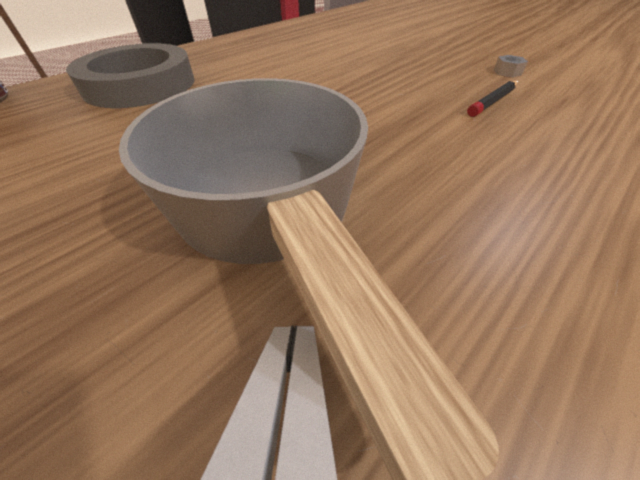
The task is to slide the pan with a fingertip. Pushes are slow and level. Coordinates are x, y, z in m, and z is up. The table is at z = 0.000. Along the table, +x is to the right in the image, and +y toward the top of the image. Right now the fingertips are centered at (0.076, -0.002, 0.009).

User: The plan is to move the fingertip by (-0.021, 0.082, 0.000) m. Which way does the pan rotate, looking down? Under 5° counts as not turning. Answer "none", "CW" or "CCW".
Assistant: none
